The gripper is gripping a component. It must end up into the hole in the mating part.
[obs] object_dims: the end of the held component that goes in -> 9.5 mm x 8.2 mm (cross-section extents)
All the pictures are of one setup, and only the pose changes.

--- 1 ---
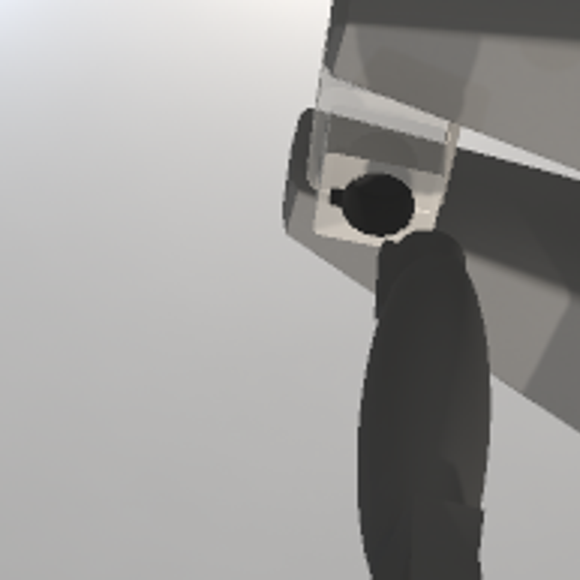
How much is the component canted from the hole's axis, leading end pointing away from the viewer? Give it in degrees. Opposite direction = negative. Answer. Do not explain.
-1

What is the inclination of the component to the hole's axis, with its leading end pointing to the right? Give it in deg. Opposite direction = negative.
-1

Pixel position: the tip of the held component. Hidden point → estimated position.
[428, 259]

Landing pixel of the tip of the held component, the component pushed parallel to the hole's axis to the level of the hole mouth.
[431, 197]

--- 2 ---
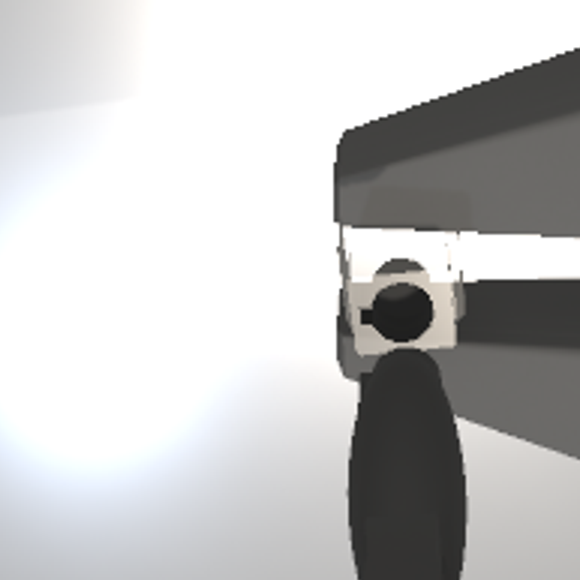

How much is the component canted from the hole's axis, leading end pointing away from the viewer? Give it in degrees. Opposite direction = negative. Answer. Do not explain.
0

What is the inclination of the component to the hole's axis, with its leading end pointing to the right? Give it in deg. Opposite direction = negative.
0

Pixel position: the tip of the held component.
[406, 377]

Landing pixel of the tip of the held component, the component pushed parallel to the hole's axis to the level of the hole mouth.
[405, 278]

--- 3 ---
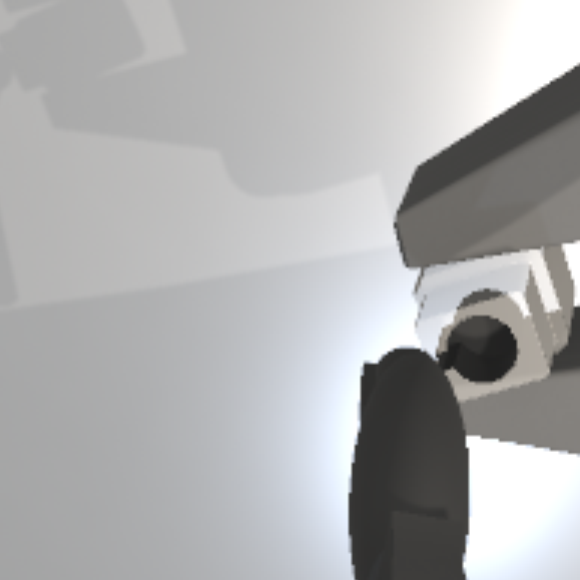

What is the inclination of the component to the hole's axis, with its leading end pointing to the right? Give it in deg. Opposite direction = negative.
-9

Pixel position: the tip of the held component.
[407, 377]

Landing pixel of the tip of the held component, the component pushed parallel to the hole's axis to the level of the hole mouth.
[411, 366]

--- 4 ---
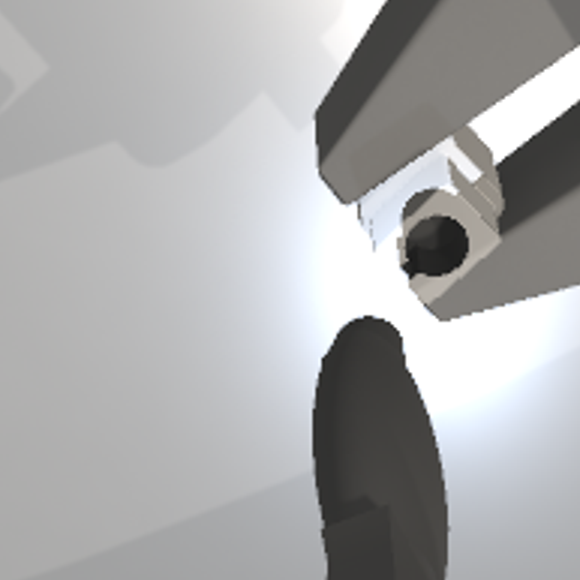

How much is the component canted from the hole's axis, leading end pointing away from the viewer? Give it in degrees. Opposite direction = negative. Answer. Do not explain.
0

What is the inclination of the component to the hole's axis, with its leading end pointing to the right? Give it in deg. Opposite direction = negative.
0

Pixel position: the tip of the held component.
[368, 346]

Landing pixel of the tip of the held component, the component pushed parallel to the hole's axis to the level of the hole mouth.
[356, 223]

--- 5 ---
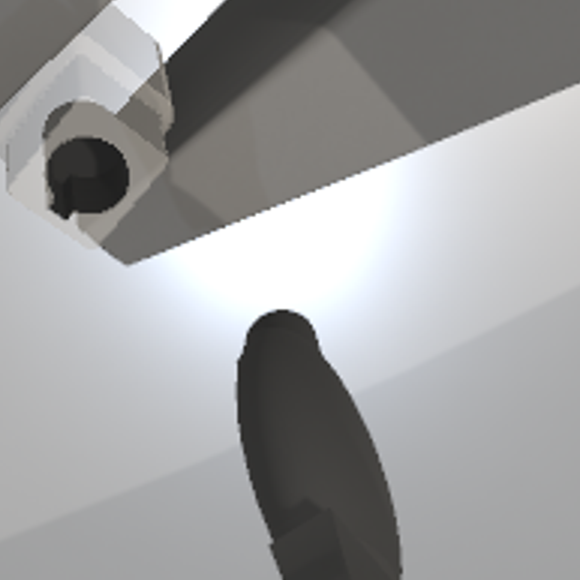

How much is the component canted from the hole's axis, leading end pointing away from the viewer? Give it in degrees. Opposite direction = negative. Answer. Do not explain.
3

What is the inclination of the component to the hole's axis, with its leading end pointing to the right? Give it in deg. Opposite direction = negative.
-1

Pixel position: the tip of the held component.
[280, 340]

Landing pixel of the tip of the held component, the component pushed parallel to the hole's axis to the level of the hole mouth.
[276, 324]

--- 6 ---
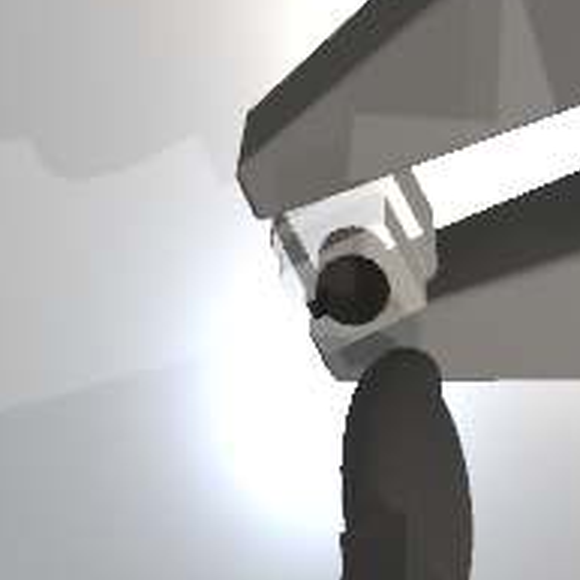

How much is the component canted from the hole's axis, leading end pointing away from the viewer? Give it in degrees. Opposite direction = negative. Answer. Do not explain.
0

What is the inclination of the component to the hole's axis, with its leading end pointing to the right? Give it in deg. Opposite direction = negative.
0

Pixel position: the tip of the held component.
[406, 377]

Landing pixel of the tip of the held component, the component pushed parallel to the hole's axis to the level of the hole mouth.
[406, 376]

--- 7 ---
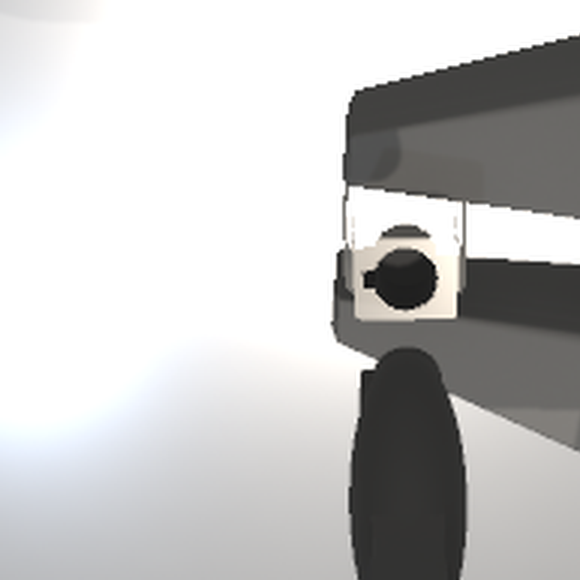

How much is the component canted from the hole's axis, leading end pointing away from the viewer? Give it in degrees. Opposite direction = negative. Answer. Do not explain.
0

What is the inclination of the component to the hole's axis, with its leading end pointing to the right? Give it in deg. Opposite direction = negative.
0

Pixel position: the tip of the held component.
[406, 377]

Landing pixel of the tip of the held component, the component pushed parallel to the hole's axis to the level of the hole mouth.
[405, 279]
